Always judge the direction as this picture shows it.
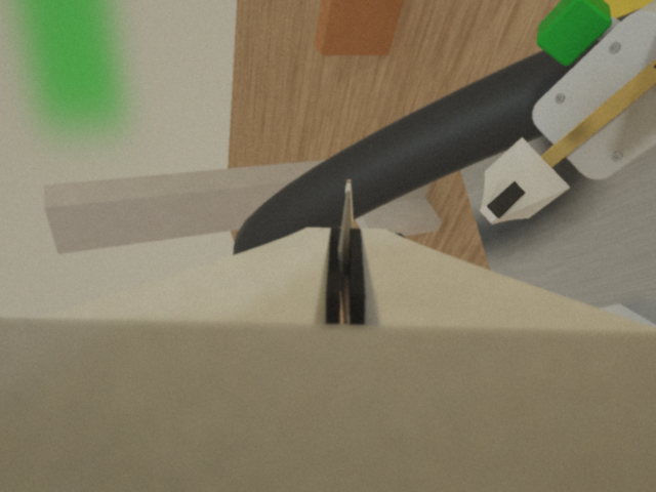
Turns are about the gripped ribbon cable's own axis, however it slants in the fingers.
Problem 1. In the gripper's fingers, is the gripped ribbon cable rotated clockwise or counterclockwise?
counterclockwise

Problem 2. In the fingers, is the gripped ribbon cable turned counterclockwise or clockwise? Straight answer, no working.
counterclockwise
